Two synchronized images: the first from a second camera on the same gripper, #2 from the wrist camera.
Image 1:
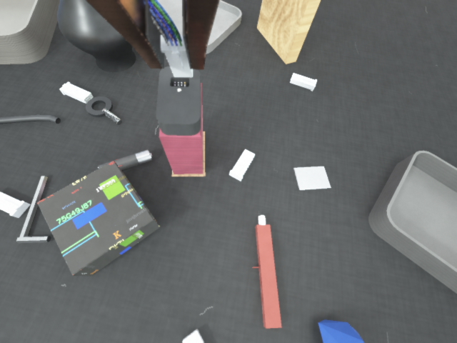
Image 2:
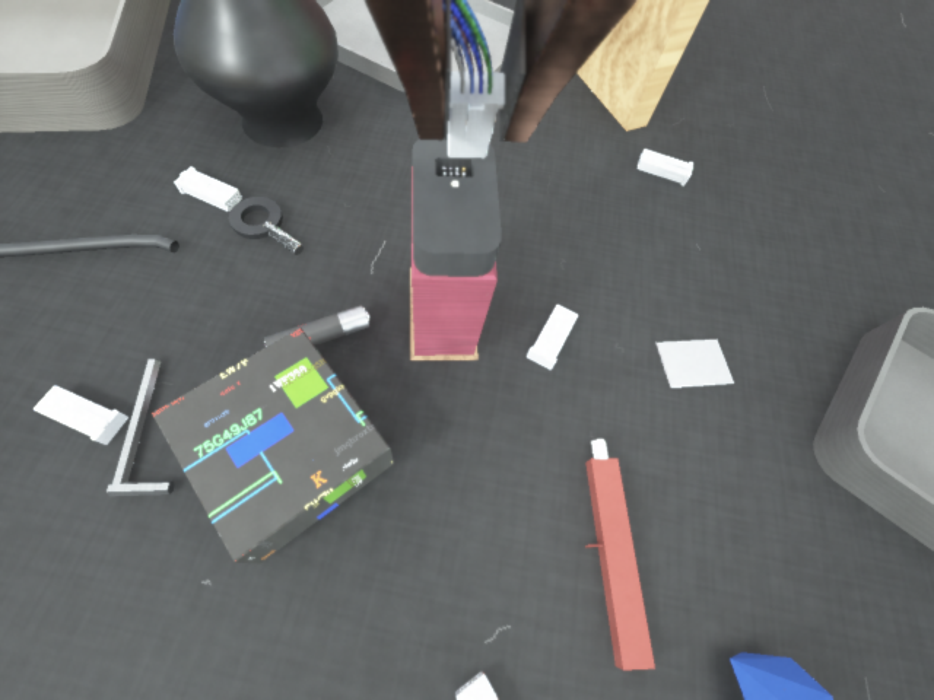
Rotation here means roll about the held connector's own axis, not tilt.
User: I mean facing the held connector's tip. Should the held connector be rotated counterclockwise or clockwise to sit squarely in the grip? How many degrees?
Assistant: 0°
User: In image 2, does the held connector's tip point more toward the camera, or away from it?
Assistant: Away
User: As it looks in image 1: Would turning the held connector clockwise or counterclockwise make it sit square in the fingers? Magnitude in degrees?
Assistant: 0°
